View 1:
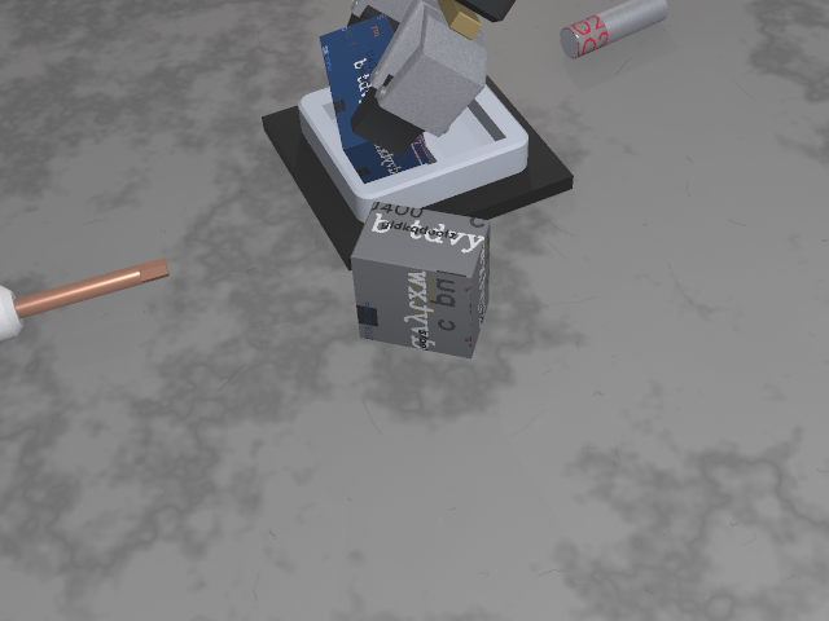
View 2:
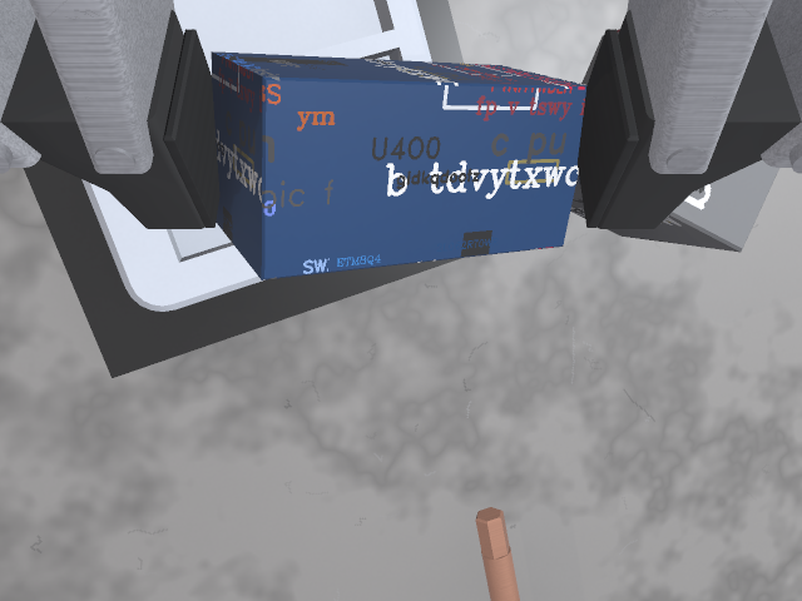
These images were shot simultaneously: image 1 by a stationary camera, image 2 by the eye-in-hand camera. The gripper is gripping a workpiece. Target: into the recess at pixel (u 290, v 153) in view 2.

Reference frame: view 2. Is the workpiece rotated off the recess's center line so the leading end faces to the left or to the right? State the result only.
left
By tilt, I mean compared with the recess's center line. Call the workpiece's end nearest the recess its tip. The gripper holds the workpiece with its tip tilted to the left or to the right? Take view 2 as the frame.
The tip is tilted to the left.
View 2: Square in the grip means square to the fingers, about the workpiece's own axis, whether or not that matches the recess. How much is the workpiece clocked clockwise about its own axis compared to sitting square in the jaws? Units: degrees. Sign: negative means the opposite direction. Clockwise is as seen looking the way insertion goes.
6
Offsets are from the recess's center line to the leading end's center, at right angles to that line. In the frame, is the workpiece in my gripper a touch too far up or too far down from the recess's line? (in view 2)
up
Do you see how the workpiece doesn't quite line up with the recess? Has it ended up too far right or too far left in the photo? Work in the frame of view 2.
It's ended up too far right.
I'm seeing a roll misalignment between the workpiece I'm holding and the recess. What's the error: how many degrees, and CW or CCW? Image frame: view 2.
16° CW
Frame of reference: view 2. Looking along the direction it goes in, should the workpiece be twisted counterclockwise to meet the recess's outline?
Yes.
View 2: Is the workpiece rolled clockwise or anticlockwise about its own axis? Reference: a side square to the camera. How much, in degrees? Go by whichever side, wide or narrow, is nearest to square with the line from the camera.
anticlockwise, 25°
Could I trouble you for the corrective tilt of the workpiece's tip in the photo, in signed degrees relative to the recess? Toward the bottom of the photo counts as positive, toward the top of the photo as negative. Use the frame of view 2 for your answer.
+16°
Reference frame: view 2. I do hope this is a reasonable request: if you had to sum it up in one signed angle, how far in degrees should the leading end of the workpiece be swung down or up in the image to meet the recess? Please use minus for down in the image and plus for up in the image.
-16°
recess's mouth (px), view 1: (378, 132)
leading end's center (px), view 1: (384, 117)
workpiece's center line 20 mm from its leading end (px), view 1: (367, 86)
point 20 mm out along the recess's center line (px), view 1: (374, 91)
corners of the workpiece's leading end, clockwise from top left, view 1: (340, 75), (403, 53), (430, 162), (364, 184)
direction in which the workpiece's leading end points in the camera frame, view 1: [0.27, 0.39, 0.88]
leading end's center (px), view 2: (366, 138)
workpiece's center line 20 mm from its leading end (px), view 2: (425, 169)
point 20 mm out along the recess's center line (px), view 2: (302, 148)
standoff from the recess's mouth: 16.3 mm
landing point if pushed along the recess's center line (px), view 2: (349, 143)
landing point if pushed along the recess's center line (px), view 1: (386, 150)
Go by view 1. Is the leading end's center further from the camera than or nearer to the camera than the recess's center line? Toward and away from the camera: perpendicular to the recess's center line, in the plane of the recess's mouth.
nearer
